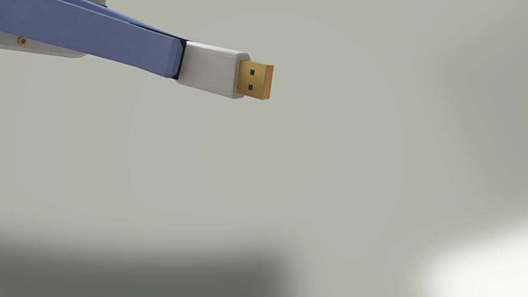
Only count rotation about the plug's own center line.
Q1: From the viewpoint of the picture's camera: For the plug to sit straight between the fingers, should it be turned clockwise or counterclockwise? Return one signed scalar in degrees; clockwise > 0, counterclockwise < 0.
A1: 7
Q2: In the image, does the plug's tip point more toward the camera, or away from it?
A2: Toward
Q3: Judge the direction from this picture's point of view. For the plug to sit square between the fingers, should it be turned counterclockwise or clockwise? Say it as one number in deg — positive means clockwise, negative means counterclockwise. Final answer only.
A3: 7
